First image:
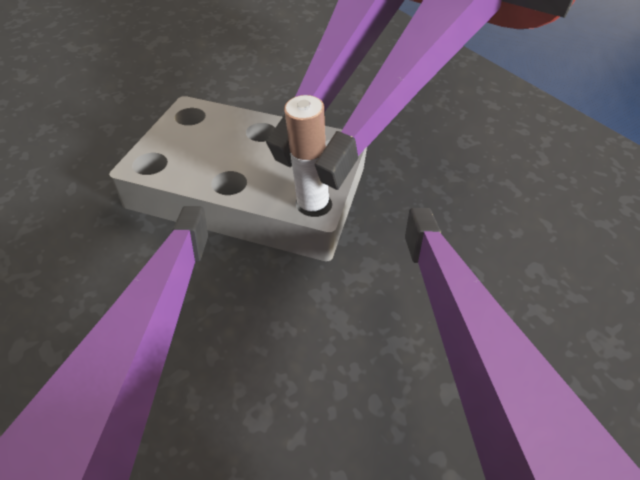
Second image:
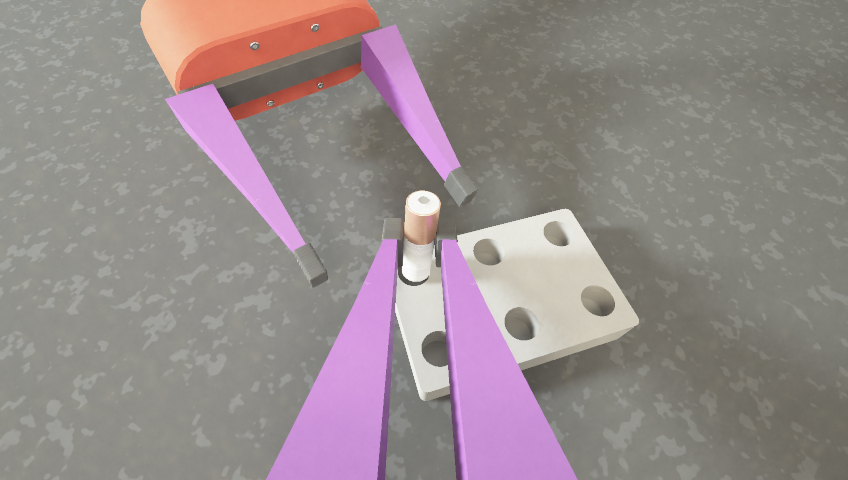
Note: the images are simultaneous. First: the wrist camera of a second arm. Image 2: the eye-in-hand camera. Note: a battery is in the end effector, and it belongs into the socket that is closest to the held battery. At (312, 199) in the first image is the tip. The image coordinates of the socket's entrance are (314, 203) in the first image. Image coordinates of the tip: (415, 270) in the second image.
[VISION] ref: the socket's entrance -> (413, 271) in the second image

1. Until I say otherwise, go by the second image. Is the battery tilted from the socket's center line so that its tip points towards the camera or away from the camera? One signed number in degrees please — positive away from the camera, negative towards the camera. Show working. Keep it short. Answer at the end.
If it were straight, the battery would be seen about 28° from end-on
It's seen about 34° from end-on
Its back end leans 34 - 28 = 6° away from the camera, so its tip points towards the camera
So: -6

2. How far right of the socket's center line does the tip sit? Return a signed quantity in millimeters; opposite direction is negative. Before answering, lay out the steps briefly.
Tip at (415, 270), socket at (413, 271)
Gap along the axis ≈ 1.9 mm
Pushed straight in, it lands at (415, 271)
Its miss has a component of 2.0 px right
Scale that way ≈ 1.95 px/mm
Offset = 2.0 / 1.95 = 1.0 mm
So: 1.0

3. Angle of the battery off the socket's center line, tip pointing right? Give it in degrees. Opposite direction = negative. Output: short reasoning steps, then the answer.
Tip at (415, 270)
50 mm back along its center line: (423, 202)
If it were straight, that would be at (416, 211)
The difference has a component of 7.0 px right
At about 2.48 px/mm, that's 7.0 / 2.48 = 2.8 mm
Its back end leans asin(2.8 / 50) = 3° that way, so its tip points left
So: -3
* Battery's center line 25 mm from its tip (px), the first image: (308, 158)
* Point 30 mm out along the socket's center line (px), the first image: (316, 151)
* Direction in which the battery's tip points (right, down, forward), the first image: [0.06, 0.61, 0.79]
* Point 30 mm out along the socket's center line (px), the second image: (414, 240)
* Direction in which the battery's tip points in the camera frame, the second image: [-0.08, 0.61, 0.79]
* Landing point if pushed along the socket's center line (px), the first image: (312, 202)

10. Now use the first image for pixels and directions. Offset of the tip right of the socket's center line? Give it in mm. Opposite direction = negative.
-0.7
